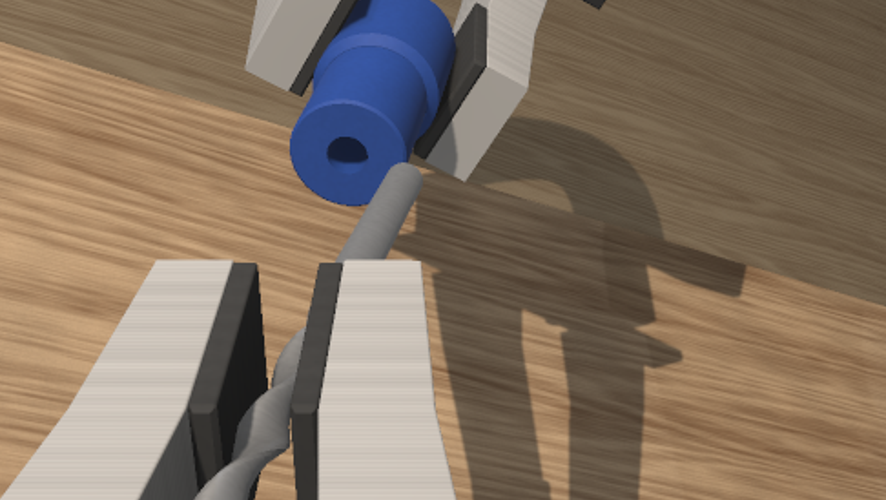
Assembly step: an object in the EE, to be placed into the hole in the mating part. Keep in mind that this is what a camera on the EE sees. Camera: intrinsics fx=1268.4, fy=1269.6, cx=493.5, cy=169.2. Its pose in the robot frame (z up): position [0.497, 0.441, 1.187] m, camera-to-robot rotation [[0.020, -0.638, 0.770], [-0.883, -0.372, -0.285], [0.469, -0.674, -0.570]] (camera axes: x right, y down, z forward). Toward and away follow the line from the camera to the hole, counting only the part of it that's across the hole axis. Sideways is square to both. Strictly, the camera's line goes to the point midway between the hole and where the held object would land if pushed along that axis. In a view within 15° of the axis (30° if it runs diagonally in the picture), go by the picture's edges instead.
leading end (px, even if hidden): (405, 178)
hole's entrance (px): (347, 155)
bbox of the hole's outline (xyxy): [326, 136, 367, 173]
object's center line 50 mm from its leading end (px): (300, 370)
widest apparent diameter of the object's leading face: 29 px
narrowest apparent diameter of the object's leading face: 27 px
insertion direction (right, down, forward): [0.10, -0.45, 0.89]
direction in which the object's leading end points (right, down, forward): [0.14, -0.36, 0.92]

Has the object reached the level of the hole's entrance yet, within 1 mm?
no
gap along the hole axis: 3.6 mm
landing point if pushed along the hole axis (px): (409, 166)
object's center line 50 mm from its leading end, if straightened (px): (322, 416)

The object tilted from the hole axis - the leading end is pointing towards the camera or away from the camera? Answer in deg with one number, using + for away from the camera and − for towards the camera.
5

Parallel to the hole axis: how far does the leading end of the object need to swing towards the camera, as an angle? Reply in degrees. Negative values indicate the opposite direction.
5

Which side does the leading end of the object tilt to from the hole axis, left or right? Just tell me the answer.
right

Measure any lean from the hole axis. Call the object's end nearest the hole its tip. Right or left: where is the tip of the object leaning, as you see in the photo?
right

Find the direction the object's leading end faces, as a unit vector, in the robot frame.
[0.94, -0.25, -0.22]

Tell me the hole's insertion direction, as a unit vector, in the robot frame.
[0.97, -0.17, -0.15]

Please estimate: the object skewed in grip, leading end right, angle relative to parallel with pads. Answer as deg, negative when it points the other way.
9
